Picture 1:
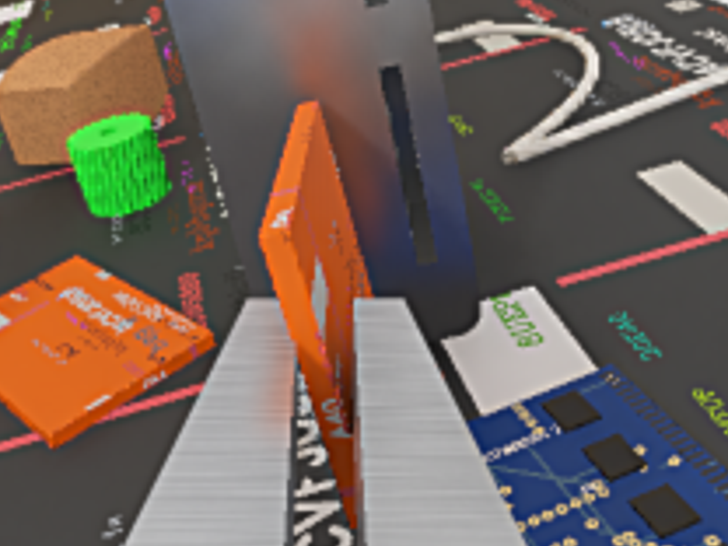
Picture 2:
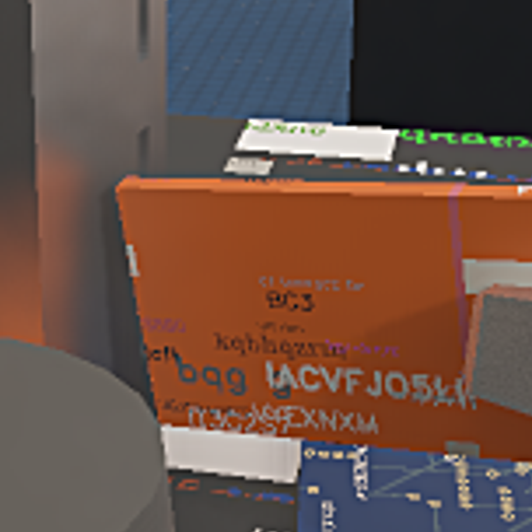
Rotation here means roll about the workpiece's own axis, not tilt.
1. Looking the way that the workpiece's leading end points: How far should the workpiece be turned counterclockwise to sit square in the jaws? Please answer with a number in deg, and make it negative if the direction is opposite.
-15
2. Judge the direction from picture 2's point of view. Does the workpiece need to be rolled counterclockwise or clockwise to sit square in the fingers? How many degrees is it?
clockwise, 15 degrees
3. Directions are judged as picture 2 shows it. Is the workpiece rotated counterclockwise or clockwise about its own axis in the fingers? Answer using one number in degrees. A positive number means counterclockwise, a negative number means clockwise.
15
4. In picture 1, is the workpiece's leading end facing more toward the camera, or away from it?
away
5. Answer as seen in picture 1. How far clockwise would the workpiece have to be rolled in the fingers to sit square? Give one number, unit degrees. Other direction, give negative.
15
